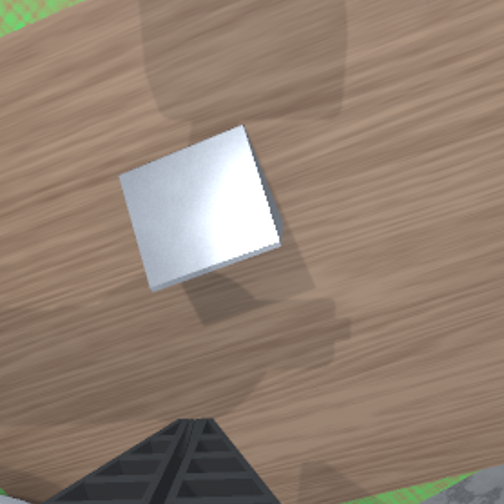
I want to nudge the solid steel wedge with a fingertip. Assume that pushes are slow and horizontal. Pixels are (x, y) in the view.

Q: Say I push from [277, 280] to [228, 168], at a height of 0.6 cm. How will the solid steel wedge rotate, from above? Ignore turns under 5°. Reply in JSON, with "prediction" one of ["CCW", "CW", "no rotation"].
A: {"prediction": "CCW"}
